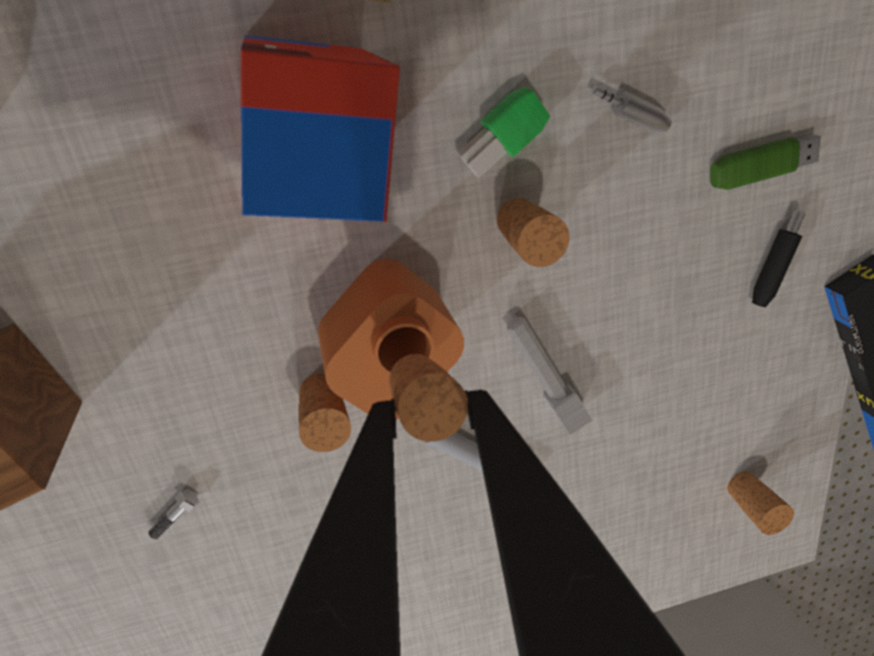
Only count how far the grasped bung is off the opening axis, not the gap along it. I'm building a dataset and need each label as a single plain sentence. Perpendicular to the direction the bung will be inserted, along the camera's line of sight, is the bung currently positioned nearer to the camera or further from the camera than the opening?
It is positioned nearer to the camera.
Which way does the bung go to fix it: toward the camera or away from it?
Away from the camera, 2.1 mm.
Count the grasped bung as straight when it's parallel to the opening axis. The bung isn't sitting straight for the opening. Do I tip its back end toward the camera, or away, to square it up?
Away
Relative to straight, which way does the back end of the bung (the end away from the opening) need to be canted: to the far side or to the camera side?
Far side
